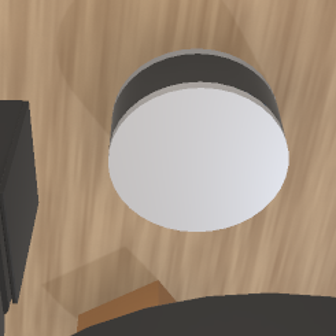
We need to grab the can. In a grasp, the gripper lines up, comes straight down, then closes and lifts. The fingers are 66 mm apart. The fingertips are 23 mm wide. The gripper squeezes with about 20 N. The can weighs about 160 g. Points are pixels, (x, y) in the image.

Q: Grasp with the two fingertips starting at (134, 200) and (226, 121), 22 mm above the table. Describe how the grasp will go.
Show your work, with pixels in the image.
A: Way in: a finger hits the can at (211, 122).
Answer: A finger hits the can on the way in.
